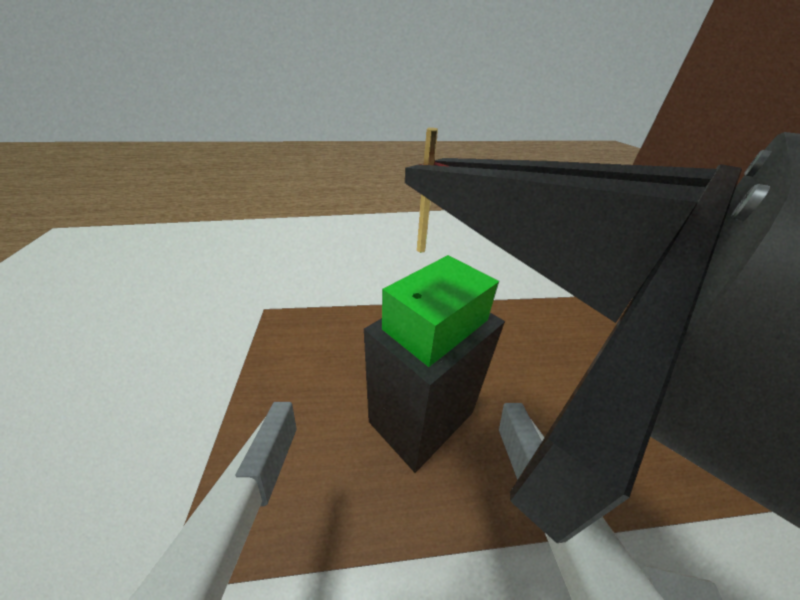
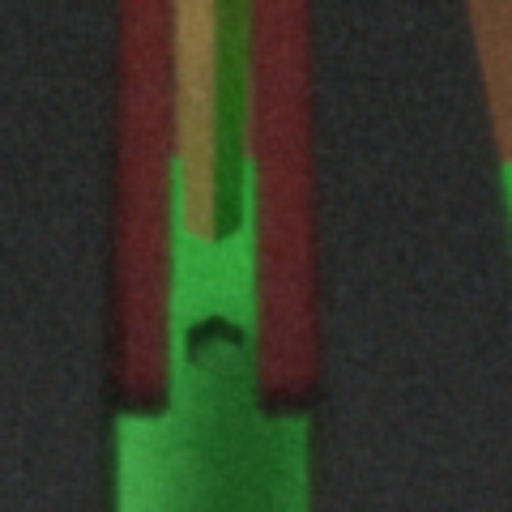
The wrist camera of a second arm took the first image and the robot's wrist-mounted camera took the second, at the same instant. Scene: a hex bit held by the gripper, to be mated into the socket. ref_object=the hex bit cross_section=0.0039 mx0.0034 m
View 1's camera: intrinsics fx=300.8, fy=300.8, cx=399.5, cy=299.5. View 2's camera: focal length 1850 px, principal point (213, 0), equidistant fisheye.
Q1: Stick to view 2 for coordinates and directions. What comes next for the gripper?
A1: It's lined up and straight, so push it straight in.
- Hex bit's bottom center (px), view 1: (421, 250)
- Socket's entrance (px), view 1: (417, 295)
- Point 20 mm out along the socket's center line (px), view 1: (420, 257)
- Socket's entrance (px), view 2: (214, 345)
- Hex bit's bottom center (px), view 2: (213, 215)
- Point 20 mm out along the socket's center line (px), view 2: (215, 236)
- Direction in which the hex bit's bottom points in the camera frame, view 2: [0.00, 0.49, 0.87]
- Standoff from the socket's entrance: 23 mm
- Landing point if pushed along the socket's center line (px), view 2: (213, 344)
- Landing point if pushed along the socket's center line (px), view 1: (416, 296)
